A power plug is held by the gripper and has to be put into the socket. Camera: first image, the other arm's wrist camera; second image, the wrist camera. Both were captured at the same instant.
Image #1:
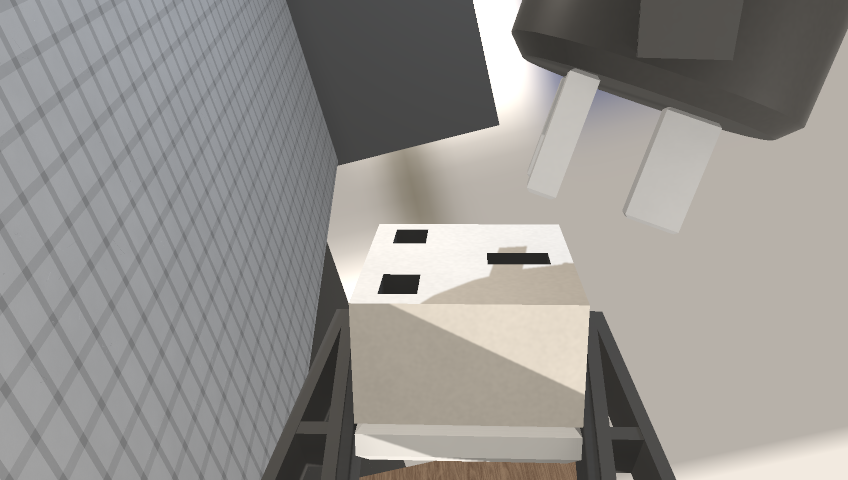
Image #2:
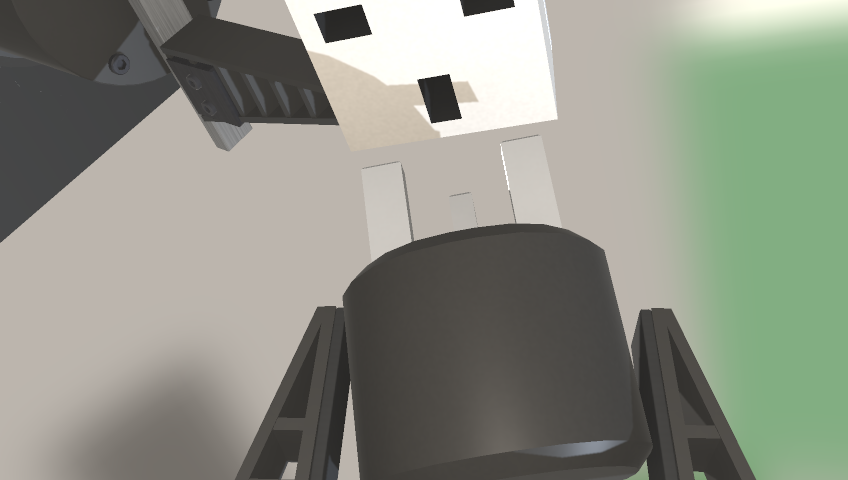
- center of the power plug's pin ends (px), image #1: (599, 207)
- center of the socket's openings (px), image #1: (468, 258)
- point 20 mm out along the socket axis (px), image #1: (468, 126)
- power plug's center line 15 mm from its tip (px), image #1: (638, 109)
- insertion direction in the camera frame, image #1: [0.01, 0.95, 0.30]
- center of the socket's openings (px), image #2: (428, 62)
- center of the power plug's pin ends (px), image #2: (457, 183)
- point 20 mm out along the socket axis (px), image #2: (420, 148)
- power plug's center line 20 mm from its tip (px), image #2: (476, 294)
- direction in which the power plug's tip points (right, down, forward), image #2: [-0.13, -0.91, 0.40]
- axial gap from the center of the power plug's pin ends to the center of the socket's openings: 7.9 mm
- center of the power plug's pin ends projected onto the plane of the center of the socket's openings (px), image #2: (458, 151)
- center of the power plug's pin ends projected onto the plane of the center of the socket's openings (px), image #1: (596, 257)
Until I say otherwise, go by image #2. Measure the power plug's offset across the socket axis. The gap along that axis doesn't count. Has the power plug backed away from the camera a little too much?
Yes
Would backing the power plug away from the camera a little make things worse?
Yes
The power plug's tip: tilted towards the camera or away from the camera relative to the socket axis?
towards
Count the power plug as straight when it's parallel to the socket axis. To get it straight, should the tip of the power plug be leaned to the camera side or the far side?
Lean it 17° to the far side.
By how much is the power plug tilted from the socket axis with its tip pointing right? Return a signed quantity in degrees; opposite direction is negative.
-11
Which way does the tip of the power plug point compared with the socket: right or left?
Left
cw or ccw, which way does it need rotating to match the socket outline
ccw
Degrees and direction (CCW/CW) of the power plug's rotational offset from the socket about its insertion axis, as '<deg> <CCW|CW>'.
6 CW
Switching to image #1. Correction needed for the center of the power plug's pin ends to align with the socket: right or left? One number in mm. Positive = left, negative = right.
+19.2
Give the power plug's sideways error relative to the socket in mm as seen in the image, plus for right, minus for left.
+19.2 mm
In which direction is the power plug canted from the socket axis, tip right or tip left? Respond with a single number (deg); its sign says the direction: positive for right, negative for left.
-19
